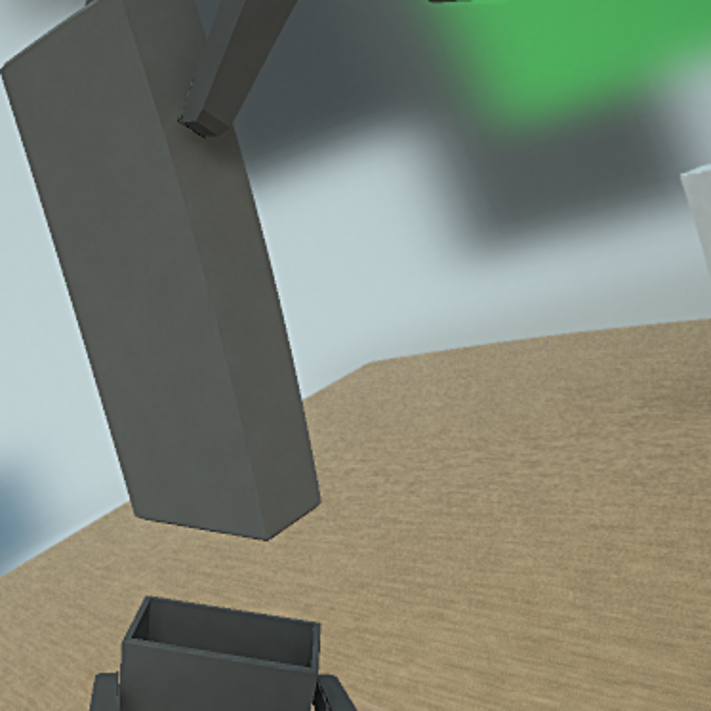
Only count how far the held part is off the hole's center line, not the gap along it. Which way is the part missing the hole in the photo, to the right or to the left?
It's missing it to the left.
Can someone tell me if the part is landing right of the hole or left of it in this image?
It's landing left of it.
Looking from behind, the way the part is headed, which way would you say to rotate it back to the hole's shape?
Counterclockwise.
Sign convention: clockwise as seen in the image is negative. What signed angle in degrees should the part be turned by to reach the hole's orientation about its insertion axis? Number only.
35
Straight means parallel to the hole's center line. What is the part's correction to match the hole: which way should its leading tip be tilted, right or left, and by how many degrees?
Left, 18 degrees
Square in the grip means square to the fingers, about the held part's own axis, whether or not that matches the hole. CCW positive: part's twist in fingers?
+8°
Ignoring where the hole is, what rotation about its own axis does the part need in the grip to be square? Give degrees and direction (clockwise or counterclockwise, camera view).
8° clockwise
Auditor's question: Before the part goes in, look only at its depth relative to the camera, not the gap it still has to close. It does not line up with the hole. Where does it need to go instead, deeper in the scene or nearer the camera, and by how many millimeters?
Deeper in the scene, 3 mm
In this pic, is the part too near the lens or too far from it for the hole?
Too near
